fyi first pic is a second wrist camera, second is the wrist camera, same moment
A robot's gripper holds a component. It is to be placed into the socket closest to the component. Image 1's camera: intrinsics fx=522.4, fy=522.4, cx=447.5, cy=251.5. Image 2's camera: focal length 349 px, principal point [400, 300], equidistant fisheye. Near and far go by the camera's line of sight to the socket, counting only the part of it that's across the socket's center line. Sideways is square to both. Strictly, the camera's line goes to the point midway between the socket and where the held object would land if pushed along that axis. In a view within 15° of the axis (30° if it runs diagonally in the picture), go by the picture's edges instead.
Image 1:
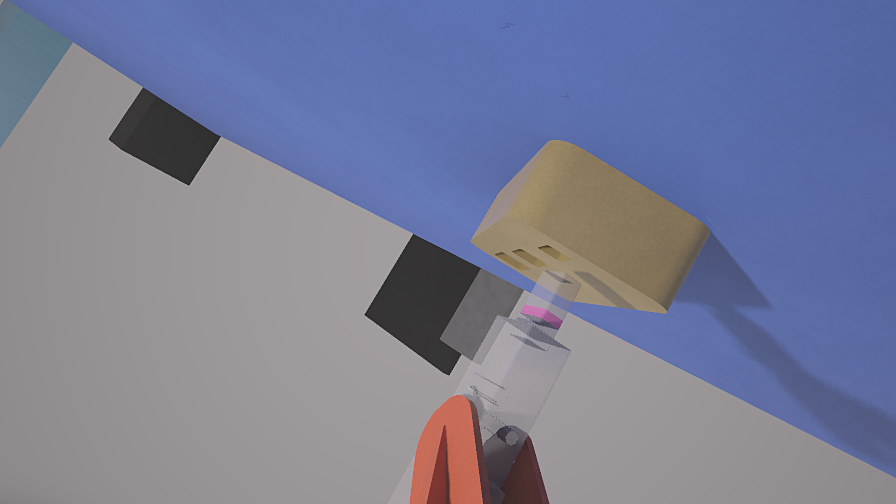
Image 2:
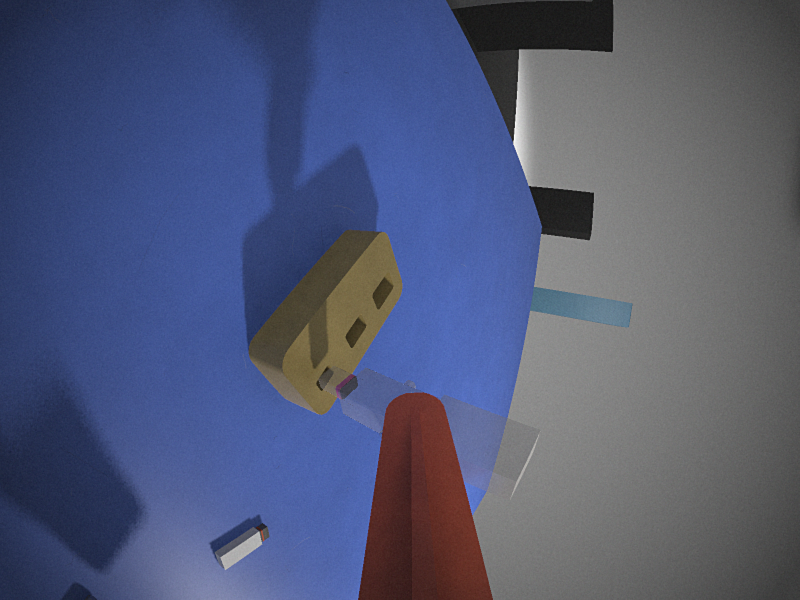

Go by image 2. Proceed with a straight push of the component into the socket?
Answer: No. Swing the component's tail end 6° up in the image and 2° farther from the camera, pivoting on its tip. Roll it 17° counterclockwise, as seen from its tail end. Shift the component 0.001 m down in the image and 0.005 m farther from the camera. Then slide it straight in.

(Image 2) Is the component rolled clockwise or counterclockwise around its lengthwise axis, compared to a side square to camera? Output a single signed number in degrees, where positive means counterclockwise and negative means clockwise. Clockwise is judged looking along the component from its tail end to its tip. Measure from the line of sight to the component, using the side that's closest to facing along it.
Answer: -35
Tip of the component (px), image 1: [562, 277]
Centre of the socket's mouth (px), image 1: [554, 253]
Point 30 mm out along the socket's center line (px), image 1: [499, 348]
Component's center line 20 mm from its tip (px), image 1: [527, 341]
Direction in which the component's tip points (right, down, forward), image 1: [0.50, -0.85, 0.19]
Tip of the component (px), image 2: [327, 376]
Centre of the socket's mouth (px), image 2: [325, 378]
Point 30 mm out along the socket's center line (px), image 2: [376, 396]
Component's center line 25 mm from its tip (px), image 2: [368, 397]
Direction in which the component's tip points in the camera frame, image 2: [-0.82, -0.24, 0.52]
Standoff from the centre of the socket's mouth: 0.005 m
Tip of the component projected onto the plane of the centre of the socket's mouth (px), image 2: [320, 374]
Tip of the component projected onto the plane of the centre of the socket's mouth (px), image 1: [570, 262]
